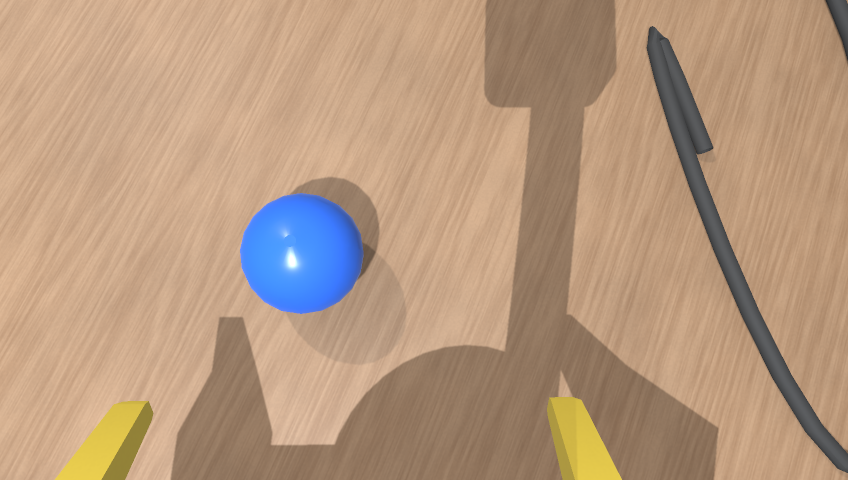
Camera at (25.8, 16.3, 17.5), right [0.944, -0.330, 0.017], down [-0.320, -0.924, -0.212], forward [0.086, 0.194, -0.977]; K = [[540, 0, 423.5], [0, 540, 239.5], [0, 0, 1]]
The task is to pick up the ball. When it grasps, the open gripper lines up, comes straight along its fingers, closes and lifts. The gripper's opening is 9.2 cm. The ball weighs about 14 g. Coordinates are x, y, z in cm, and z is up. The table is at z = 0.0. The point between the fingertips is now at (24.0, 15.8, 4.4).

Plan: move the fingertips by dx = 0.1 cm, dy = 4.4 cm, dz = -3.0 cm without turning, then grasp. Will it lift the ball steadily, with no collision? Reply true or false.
true
